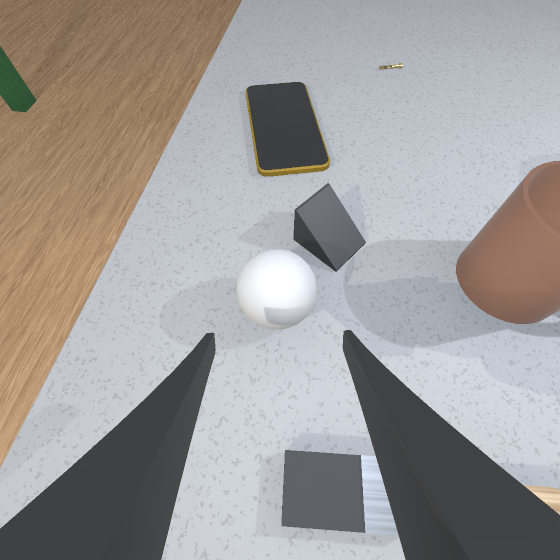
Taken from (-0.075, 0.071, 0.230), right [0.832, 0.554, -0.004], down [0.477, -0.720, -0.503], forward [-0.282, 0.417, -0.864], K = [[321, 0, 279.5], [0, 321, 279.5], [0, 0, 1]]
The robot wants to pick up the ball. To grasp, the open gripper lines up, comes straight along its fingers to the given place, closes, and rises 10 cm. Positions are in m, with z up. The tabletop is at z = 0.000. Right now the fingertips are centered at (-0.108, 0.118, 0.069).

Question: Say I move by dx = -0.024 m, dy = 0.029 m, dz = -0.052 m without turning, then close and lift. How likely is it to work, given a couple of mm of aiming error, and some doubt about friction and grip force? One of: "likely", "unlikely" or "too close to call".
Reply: too close to call

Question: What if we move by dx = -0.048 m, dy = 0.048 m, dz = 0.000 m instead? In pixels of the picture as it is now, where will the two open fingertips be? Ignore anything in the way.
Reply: (204, 239) and (310, 237)

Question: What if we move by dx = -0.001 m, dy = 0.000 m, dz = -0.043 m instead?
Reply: (225, 362) and (329, 360)

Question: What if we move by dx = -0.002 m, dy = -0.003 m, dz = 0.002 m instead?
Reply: (208, 342) and (338, 339)

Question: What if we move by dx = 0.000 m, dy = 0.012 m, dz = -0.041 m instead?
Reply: (237, 348) and (341, 346)
